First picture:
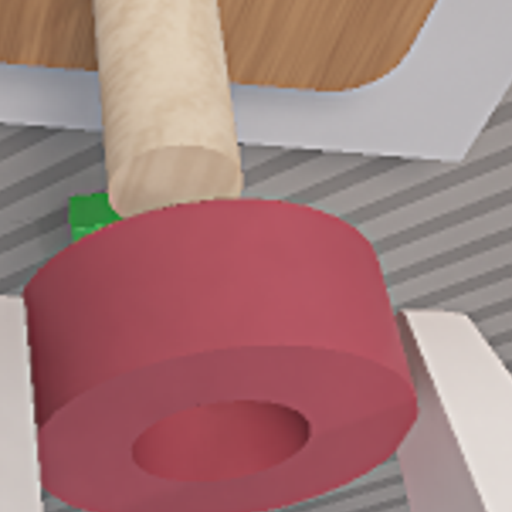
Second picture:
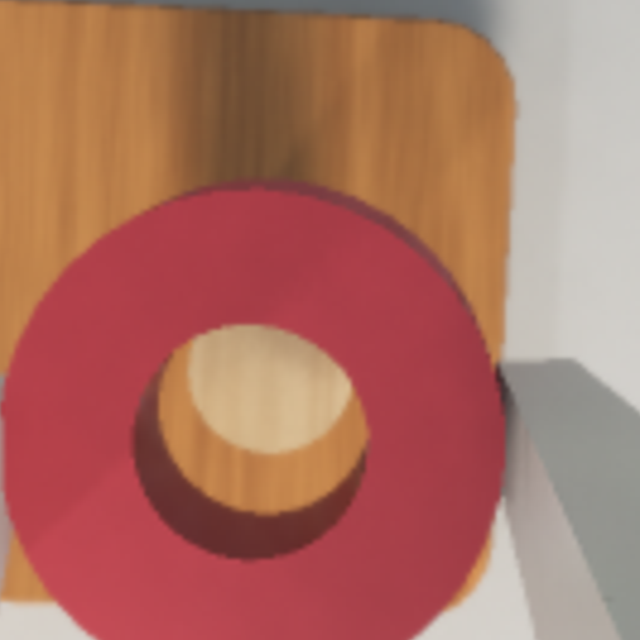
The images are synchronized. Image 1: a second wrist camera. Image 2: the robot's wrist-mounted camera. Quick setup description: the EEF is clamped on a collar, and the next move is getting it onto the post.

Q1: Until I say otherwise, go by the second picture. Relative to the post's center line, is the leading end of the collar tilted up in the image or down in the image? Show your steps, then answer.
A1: Leading end at (264, 406)
10 mm back along its center line: (255, 427)
If it were straight, that would be at (265, 432)
The difference has a component of 4.6 px up in the image
At about 12.82 px/mm, that's 4.6 / 12.82 = 0.4 mm
Its tail end leans asin(0.4 / 10) = 2° that way, so its leading end points down in the image
Answer: down
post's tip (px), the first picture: (174, 188)
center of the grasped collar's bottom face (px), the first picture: (193, 304)
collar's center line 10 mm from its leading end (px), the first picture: (209, 387)
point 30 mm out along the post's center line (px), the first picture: (200, 423)
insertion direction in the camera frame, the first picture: [0.03, -0.82, 0.58]
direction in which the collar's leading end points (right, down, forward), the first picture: [-0.04, -0.84, 0.54]
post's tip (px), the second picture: (270, 371)
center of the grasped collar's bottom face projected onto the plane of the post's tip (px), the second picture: (263, 371)
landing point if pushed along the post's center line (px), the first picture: (180, 188)
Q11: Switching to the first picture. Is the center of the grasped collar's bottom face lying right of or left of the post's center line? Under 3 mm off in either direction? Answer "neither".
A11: neither
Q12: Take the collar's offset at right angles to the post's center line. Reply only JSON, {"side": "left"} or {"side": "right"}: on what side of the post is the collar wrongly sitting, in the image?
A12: {"side": "right"}
